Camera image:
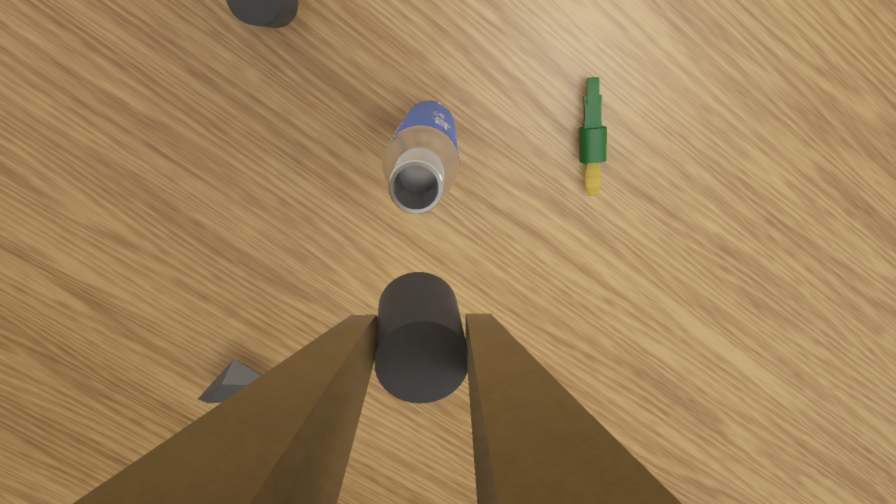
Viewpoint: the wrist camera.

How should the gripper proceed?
Swing the gripped lid's rear end 5° left, pivoting on its leading end. Shift the gripped lid 4.3 mm left and 26.8 mm to the near side. Then guide it straight on.
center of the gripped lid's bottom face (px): [418, 307]
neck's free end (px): [415, 187]
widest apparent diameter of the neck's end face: 55 px
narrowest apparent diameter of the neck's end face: 53 px
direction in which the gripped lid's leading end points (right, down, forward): [-0.09, -0.35, 0.93]
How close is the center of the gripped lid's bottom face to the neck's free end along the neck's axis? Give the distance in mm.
Hard to tell when looking along the axis: roughly 0 to 9 mm. A side view would settle it.
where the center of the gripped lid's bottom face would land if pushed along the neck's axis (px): [418, 303]
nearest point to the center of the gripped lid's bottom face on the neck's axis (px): [415, 190]
